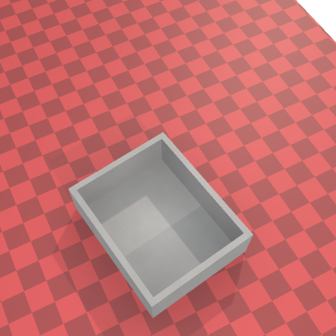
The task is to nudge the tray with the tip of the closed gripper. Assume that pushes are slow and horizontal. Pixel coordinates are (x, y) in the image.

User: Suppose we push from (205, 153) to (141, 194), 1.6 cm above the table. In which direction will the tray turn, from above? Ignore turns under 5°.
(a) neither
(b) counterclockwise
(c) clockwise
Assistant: b
